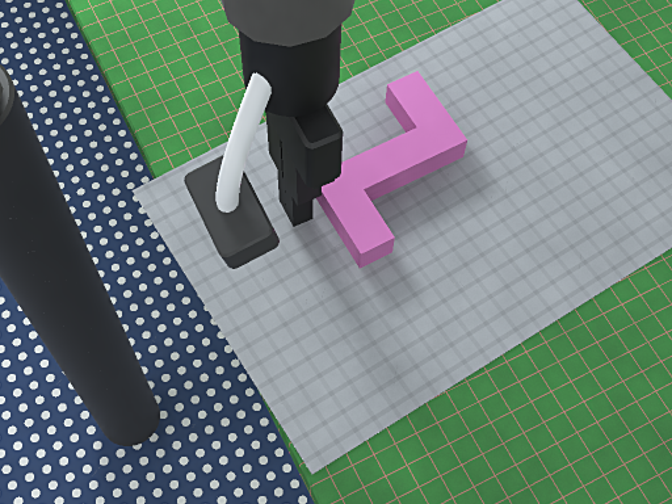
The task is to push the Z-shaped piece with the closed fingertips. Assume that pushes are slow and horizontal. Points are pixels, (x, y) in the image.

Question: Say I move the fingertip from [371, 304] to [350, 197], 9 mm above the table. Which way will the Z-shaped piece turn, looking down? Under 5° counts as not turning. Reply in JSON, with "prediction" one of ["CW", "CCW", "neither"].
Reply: {"prediction": "CW"}
